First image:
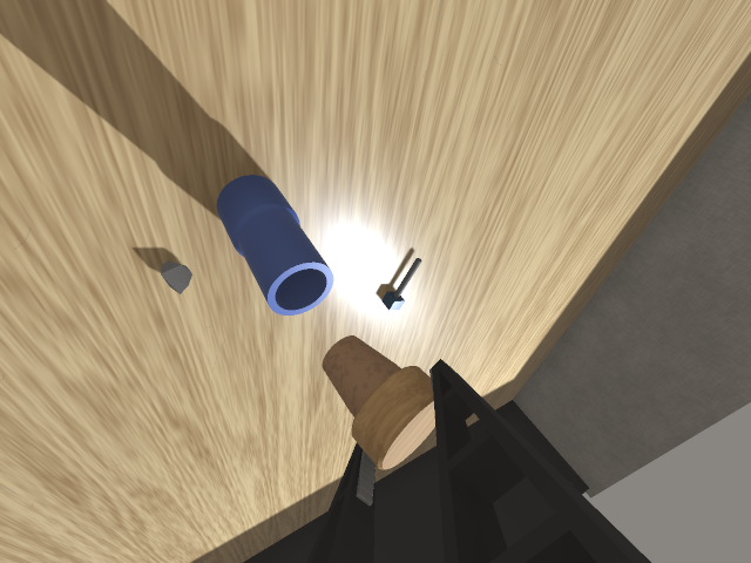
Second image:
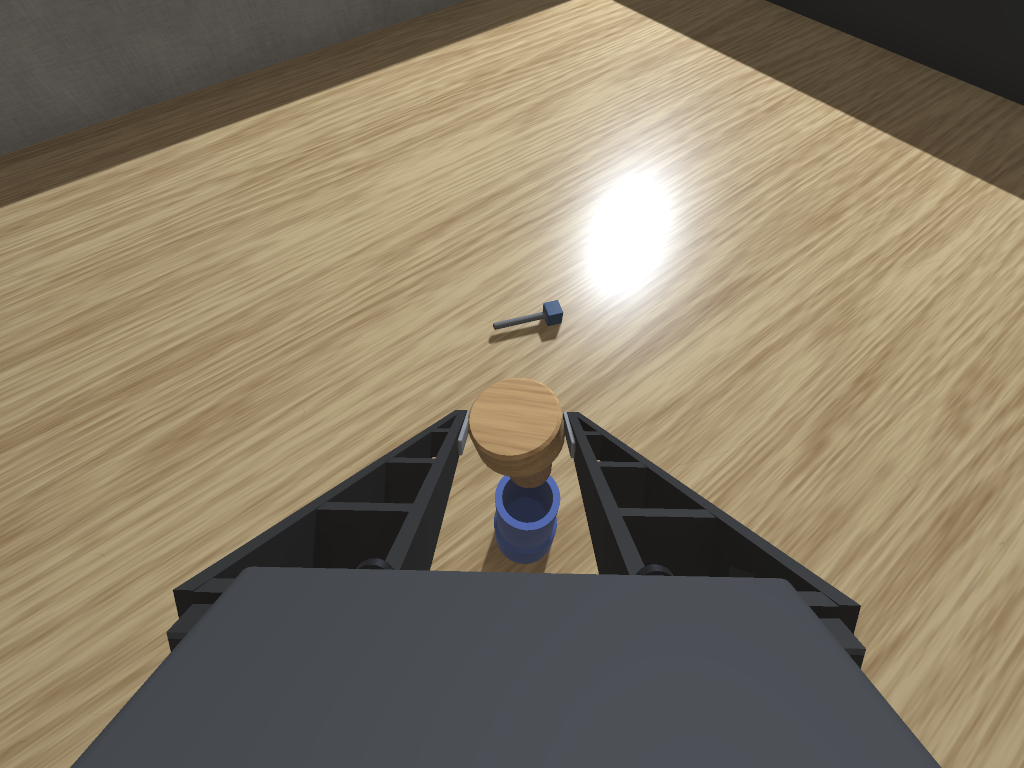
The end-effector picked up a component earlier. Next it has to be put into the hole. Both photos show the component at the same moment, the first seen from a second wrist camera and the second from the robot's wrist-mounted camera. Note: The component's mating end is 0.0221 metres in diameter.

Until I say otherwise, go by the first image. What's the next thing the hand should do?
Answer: Swing the component's tail end 11° left, pivoting on its tip. Then push it straight in.
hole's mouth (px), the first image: (301, 290)
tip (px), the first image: (341, 353)
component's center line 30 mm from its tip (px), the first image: (397, 412)
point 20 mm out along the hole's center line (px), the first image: (322, 324)
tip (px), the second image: (530, 467)
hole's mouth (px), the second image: (527, 497)
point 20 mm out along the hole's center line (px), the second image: (528, 482)
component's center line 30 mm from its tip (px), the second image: (517, 428)
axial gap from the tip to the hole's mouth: 35.3 mm
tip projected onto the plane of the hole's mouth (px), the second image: (527, 496)
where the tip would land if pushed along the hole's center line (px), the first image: (302, 290)
